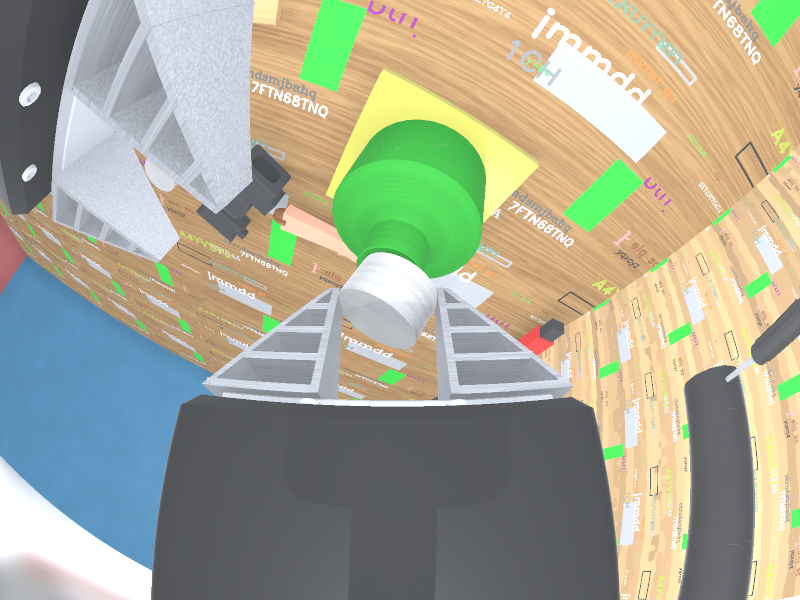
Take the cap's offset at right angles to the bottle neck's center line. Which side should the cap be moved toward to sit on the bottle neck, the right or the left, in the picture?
left

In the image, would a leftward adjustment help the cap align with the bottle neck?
Yes

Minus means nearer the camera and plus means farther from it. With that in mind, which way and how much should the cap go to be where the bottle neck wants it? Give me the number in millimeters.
+2.6 mm

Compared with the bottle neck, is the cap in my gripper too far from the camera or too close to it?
It's too close to the camera.

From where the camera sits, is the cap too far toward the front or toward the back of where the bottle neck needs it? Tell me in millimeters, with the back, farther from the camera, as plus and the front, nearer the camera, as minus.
-2.6 mm

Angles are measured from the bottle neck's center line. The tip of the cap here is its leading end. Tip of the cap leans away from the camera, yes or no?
No

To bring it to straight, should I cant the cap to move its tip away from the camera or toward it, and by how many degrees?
Tip away from the camera, 5°

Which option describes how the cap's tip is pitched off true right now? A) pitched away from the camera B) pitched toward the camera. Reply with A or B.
B

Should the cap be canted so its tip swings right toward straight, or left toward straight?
Left

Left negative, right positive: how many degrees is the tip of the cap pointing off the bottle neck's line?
14°

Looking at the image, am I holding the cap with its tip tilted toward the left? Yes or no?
No
